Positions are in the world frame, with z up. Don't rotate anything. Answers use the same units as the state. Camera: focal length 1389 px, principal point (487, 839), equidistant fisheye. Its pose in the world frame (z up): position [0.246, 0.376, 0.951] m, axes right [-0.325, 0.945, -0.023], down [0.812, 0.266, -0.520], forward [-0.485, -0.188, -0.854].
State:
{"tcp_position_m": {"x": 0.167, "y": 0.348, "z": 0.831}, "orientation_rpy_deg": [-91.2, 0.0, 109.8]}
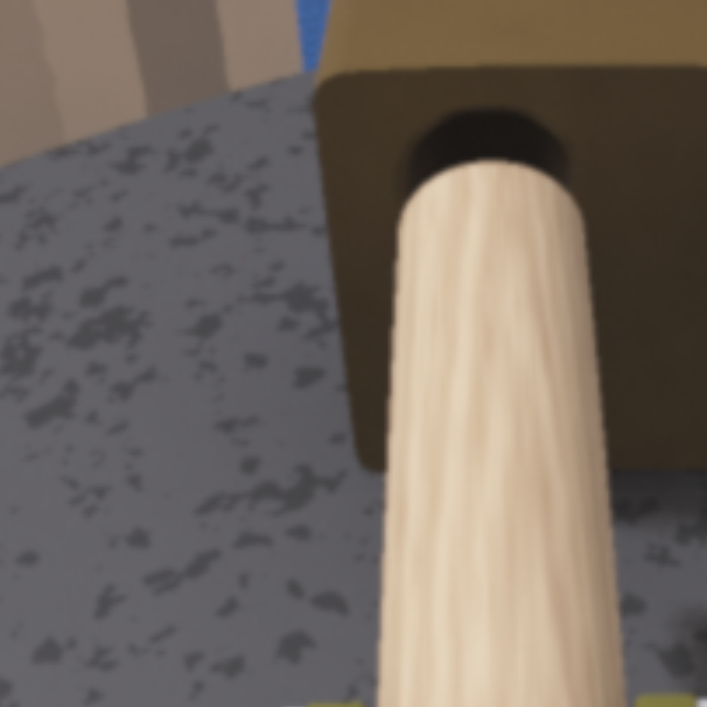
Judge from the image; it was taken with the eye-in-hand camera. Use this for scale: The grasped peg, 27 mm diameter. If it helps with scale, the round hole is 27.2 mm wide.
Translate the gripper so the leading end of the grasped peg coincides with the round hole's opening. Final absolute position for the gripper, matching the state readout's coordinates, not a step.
{"x": 0.144, "y": 0.340, "z": 0.825}
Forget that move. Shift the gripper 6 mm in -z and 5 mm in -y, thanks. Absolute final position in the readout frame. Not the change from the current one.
{"x": 0.167, "y": 0.343, "z": 0.825}
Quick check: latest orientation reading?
[-91.2, 0.0, 109.8]
